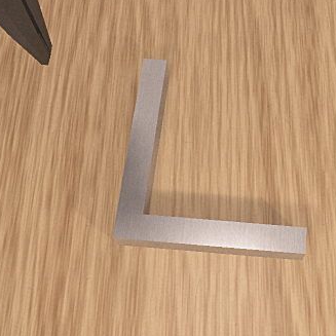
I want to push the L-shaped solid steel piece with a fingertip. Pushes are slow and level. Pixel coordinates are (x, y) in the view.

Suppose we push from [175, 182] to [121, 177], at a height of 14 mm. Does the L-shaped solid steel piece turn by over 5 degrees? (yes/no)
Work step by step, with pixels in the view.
In the view, it goes mostly left.
The center of mass is at [177, 186].
The push's line passes through the center of mass.
Pushing left, through the center of mass, slides it with almost no turn.
Answer: no
